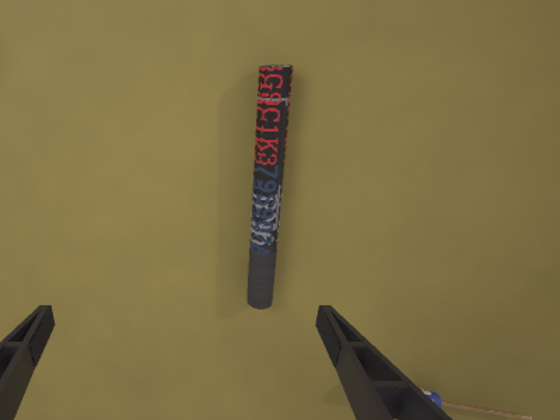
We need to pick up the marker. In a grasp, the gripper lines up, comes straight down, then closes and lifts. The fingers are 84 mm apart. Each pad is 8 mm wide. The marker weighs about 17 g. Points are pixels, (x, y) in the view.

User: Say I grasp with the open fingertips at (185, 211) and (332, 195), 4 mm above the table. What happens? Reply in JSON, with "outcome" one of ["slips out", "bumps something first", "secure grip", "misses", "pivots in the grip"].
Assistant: {"outcome": "secure grip"}
